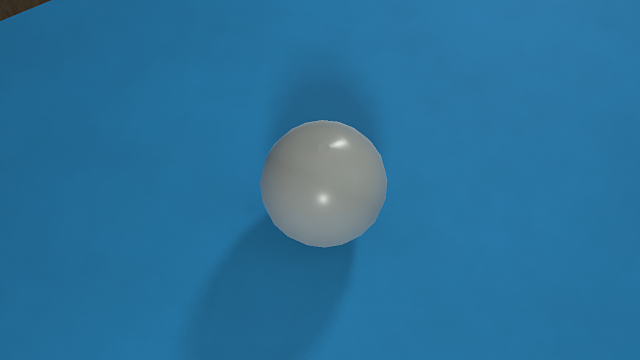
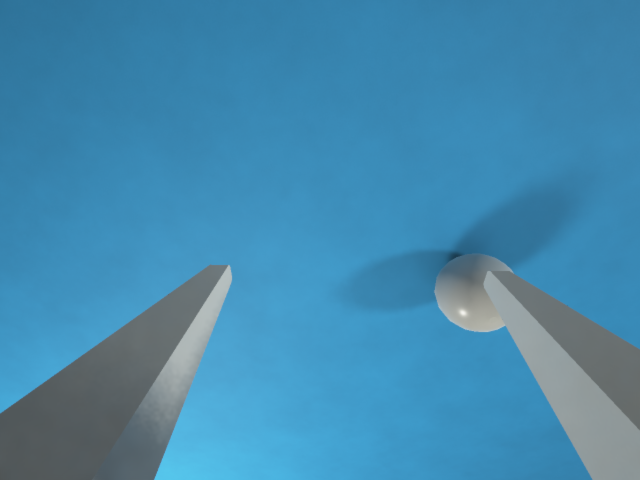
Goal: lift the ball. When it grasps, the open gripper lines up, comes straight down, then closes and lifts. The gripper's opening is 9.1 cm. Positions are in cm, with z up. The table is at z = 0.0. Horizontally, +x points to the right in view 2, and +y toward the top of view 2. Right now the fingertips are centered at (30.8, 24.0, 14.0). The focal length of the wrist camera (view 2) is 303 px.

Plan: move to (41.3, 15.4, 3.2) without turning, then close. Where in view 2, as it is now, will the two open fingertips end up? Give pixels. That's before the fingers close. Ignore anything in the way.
(414, 282) and (530, 284)

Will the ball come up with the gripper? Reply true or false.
true

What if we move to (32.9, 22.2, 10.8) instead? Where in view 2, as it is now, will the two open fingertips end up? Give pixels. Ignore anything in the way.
(298, 264) and (491, 268)

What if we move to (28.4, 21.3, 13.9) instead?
(182, 322) and (405, 328)

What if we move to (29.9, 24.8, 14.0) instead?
(201, 251) and (464, 257)

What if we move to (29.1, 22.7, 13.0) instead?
(202, 282) and (424, 287)
